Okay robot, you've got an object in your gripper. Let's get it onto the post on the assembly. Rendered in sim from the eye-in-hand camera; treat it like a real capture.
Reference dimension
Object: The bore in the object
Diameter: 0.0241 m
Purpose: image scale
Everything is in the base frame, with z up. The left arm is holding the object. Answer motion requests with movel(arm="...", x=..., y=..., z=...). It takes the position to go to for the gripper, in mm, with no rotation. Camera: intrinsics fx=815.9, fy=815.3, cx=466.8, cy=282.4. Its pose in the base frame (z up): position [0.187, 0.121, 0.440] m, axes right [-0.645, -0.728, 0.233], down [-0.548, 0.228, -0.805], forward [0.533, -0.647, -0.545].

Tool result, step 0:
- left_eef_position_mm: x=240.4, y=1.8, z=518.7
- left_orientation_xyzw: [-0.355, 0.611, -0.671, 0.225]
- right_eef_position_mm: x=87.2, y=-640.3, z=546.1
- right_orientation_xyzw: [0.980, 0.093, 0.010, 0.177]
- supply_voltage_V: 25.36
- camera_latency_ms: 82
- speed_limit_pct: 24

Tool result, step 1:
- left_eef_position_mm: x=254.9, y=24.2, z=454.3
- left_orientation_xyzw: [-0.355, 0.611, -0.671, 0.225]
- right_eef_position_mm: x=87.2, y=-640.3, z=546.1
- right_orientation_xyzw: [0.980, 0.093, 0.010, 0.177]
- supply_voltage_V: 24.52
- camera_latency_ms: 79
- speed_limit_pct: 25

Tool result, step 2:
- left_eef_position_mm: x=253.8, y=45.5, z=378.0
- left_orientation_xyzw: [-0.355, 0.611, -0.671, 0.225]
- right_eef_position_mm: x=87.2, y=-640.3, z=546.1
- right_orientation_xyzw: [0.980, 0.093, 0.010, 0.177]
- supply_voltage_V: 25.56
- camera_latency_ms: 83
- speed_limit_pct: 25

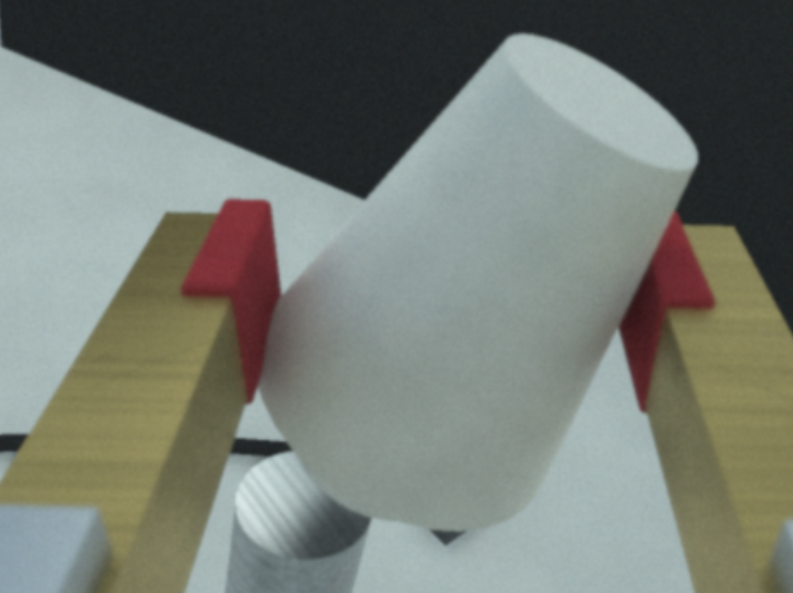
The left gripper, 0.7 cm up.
movel(arm="left", x=253.8, y=45.5, z=385.0)
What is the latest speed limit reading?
25%
